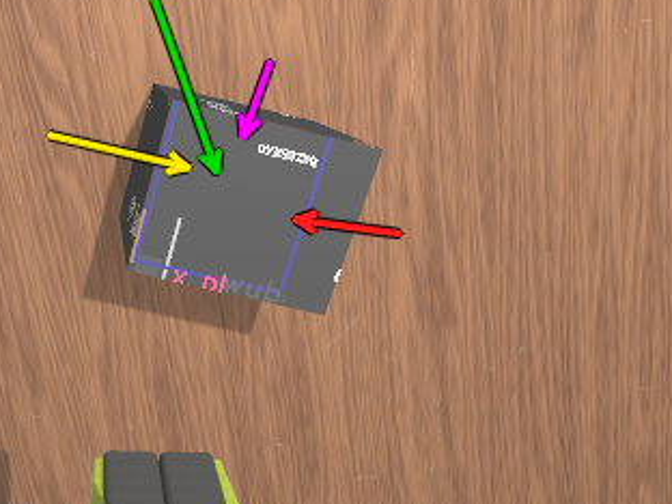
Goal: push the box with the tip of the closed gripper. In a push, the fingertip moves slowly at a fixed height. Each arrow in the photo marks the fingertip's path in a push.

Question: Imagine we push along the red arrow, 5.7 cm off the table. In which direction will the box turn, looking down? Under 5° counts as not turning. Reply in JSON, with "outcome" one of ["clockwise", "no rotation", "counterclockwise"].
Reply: {"outcome": "no rotation"}
